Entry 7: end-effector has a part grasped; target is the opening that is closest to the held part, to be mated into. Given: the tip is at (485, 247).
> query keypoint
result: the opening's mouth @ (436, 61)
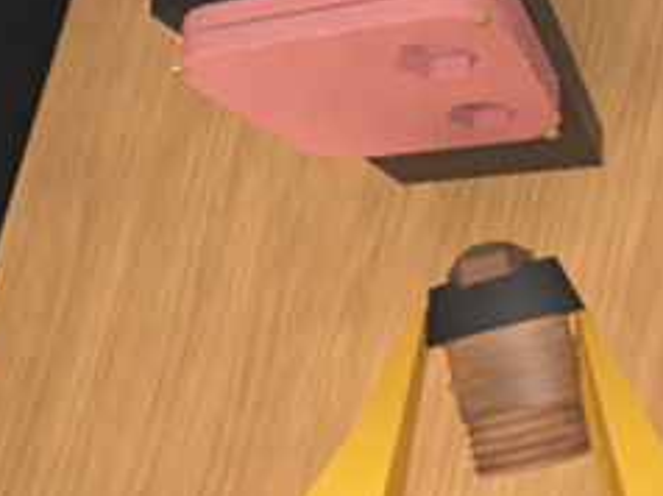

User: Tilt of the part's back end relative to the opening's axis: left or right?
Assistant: right

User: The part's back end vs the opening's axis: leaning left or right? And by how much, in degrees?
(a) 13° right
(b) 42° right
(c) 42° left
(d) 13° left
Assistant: a

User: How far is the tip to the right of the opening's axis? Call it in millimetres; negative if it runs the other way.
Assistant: 15

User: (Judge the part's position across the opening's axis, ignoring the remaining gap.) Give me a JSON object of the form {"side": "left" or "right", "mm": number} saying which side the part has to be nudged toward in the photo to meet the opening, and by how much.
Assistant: {"side": "left", "mm": 15}

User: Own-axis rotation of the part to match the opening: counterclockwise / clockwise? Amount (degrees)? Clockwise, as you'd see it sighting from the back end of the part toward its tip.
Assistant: counterclockwise, 7°

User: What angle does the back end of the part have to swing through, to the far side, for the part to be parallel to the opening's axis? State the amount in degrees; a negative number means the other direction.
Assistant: 1

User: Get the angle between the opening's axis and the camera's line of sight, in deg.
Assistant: 64°

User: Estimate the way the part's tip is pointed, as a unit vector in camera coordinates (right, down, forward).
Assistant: [-0.23, -0.96, 0.15]

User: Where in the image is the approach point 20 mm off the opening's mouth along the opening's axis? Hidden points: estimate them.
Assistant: (435, 126)

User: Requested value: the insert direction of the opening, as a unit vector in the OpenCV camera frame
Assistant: [0.00, -0.99, 0.15]

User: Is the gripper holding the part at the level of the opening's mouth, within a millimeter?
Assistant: no

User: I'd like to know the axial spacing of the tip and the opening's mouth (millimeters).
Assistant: 56 mm

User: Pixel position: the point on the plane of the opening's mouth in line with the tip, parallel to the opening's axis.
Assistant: (485, 65)

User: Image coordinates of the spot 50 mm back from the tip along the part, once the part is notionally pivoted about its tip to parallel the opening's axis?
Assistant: (484, 423)
